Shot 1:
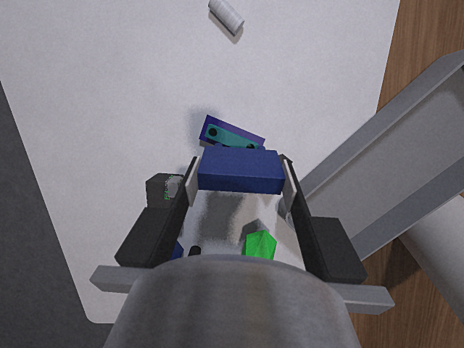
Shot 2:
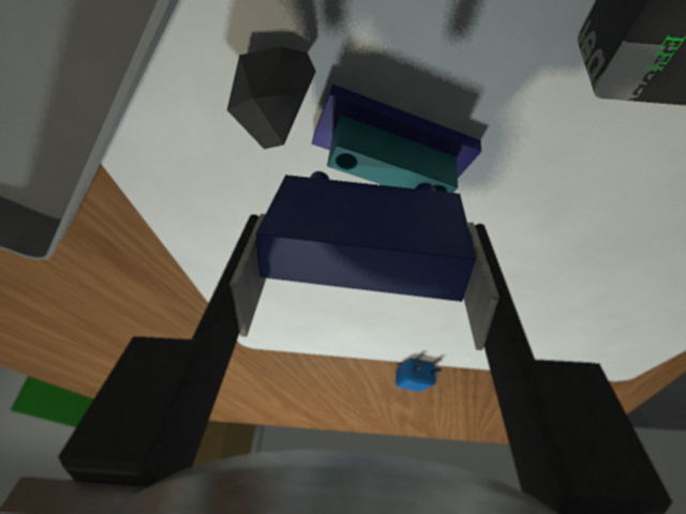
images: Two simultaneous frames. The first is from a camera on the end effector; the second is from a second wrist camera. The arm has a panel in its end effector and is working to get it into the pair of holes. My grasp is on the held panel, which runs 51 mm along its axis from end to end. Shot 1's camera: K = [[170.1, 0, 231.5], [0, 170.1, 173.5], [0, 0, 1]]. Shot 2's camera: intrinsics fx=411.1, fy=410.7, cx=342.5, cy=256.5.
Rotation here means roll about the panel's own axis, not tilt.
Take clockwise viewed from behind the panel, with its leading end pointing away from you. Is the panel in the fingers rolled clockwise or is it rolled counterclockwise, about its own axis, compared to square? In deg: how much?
Clockwise, 3 degrees
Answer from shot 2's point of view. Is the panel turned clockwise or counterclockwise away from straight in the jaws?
Clockwise
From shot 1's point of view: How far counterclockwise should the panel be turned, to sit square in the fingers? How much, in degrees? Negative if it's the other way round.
+3
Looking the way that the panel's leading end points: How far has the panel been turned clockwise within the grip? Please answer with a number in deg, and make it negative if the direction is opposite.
+3
